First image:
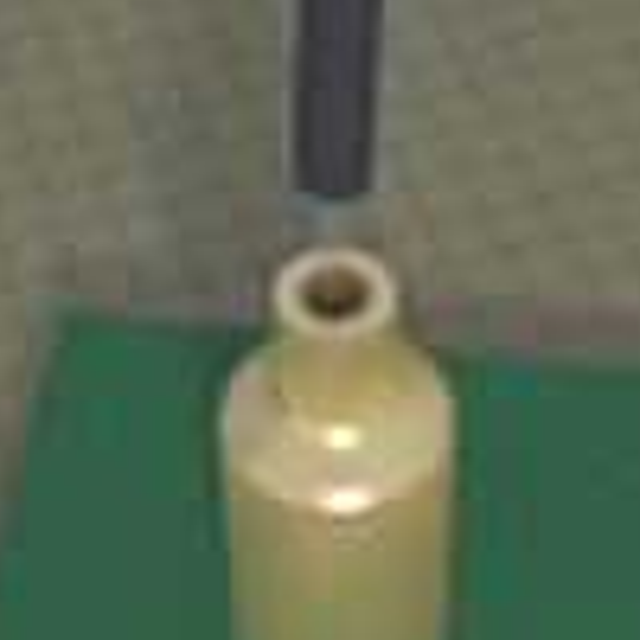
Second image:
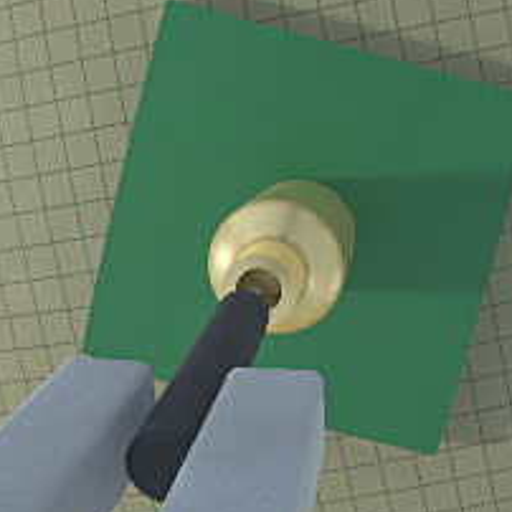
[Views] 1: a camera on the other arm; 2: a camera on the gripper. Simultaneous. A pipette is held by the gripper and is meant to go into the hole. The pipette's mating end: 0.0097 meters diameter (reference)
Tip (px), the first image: (329, 273)
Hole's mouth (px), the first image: (335, 293)
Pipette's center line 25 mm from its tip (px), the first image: (334, 146)
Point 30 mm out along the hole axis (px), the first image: (333, 148)
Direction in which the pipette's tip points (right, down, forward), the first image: [-0.01, 0.72, 0.69]
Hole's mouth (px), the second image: (258, 290)
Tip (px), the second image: (255, 291)
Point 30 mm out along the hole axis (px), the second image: (235, 321)
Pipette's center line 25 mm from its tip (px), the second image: (239, 322)
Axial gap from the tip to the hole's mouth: 4.5 mm
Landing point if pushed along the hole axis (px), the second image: (258, 286)
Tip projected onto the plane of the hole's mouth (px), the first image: (329, 294)
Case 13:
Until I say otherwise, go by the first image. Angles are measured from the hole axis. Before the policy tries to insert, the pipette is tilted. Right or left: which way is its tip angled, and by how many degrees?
Left, 2 degrees
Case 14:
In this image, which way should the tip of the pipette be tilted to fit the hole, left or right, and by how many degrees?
Right, 2 degrees
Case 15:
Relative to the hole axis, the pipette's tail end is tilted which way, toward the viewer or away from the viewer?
Away
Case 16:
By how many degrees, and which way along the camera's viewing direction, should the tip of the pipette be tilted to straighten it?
2° away from the camera
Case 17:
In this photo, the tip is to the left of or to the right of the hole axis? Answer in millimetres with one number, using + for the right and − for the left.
-0.9
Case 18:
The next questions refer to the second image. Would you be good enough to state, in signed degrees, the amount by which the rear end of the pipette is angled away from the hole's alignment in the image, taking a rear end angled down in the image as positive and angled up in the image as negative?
+2°
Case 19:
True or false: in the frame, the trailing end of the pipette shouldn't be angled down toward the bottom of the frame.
True
